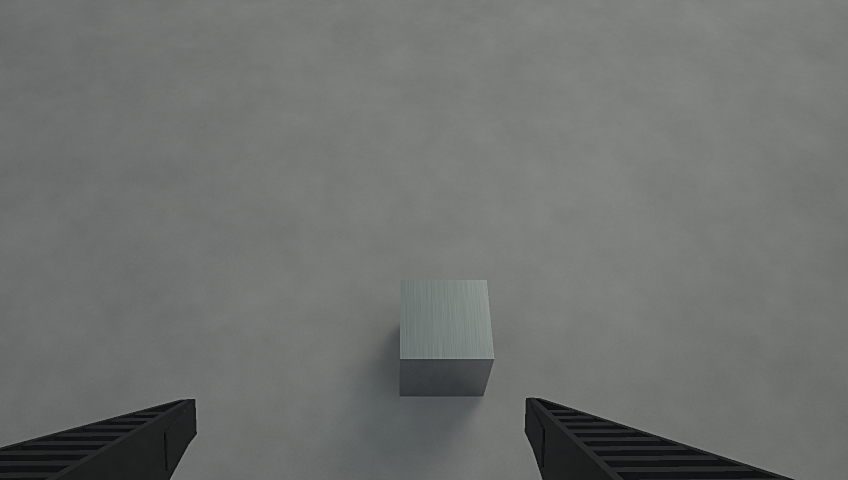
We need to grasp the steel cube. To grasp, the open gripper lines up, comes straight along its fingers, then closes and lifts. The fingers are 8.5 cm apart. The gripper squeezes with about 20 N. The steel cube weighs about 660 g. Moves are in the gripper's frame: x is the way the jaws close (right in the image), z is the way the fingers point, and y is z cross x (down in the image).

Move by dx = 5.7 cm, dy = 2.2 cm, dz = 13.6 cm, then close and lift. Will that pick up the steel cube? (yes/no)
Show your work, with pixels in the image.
Open fingertips: (411, 338) and (579, 338)
Their height above the table: 3.0 cm
Way in: a finger hits the steel cube at (411, 358).
Answer: no

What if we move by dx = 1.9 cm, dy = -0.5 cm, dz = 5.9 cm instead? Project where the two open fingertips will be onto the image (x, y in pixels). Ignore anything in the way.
(307, 330) and (542, 330)

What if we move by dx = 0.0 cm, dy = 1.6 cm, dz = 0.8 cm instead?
(208, 459) and (517, 457)

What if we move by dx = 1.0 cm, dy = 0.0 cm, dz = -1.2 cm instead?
(221, 437) and (576, 435)
